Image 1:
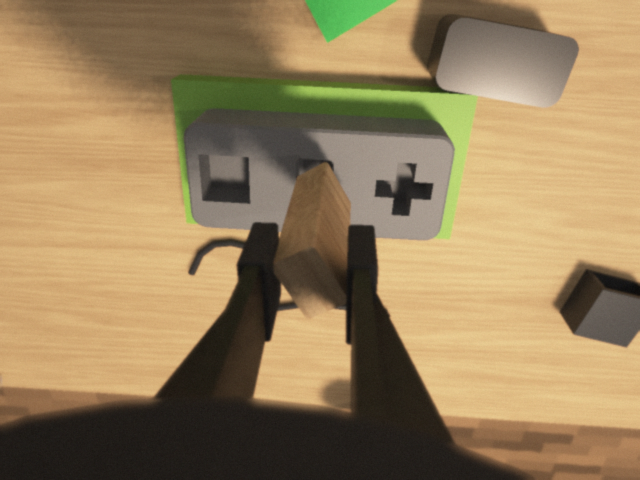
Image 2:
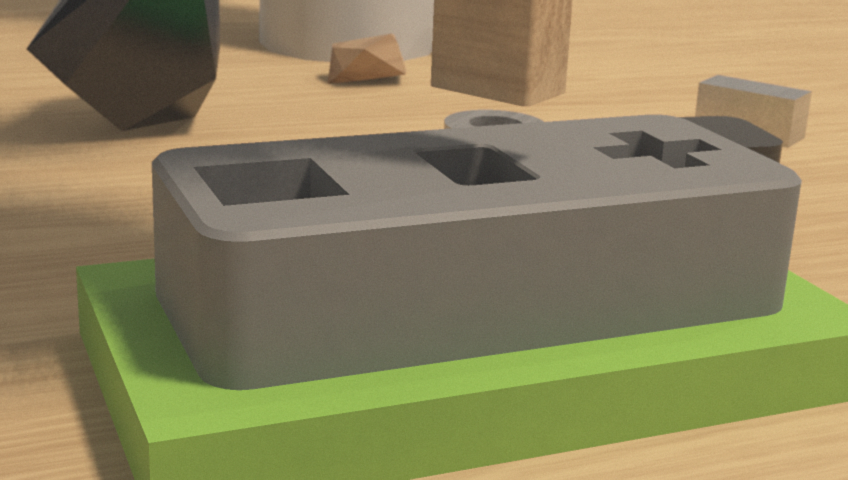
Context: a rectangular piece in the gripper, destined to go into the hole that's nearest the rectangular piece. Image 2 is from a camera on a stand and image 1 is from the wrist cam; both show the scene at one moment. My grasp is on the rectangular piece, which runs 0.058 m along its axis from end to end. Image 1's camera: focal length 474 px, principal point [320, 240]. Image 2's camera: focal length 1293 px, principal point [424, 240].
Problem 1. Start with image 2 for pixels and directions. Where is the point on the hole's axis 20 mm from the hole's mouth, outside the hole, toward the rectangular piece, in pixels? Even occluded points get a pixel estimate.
[482, 38]
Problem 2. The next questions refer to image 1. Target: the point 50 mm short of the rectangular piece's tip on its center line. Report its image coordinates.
[312, 266]
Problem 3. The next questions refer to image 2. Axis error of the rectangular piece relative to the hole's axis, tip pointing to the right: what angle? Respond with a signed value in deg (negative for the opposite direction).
0
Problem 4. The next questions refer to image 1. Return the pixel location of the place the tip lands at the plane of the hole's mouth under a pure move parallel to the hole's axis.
[325, 179]
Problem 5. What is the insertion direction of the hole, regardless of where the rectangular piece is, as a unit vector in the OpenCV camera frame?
[0.06, -0.48, 0.88]
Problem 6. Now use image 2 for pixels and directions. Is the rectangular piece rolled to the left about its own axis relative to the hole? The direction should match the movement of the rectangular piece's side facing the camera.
no
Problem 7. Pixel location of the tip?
[497, 89]
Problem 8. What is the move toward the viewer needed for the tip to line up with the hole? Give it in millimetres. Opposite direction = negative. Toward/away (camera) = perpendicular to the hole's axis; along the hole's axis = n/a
4.1
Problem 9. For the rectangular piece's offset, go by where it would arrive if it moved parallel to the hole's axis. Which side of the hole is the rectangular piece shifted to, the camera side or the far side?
The far side, 4.1 mm.
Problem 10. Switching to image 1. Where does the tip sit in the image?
[324, 191]
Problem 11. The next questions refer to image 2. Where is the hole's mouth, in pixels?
[475, 163]
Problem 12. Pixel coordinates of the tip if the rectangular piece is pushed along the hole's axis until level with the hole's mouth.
[493, 157]
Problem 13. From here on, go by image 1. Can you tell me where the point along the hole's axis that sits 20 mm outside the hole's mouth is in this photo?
[309, 206]
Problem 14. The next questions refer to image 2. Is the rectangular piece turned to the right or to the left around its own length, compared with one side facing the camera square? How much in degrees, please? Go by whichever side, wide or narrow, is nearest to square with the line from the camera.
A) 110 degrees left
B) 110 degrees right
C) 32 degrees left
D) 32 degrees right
C
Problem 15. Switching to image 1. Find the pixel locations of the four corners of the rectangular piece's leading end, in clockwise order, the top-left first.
[295, 177], [326, 161], [352, 204], [321, 219]
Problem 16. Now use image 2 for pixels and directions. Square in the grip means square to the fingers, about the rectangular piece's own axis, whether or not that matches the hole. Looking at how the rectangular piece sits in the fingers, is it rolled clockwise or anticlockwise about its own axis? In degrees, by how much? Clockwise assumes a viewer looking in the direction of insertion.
anticlockwise, 30 degrees
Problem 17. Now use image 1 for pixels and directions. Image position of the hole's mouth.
[313, 184]
